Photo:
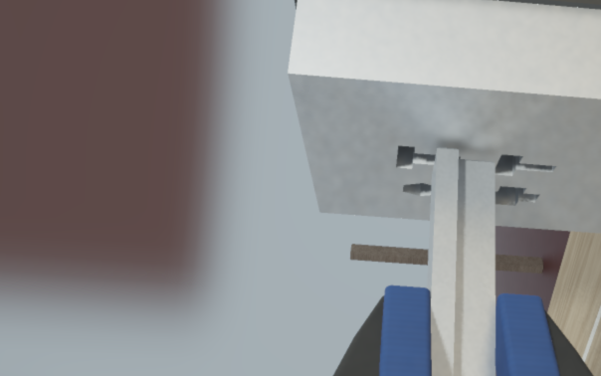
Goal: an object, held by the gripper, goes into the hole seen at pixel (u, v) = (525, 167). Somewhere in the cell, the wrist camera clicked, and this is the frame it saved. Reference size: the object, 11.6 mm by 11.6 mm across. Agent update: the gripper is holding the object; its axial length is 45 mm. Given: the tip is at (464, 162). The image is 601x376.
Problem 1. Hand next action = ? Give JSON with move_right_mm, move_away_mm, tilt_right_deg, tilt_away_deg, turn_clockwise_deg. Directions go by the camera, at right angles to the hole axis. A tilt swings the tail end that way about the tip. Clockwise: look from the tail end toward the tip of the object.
{"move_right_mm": 12.2, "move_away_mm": 6.5, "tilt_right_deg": -1, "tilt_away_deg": 7, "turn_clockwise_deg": 0}
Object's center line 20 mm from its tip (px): (462, 259)
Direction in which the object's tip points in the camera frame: [0.04, -0.89, 0.45]
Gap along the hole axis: 2 mm
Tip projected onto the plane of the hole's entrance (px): (464, 153)
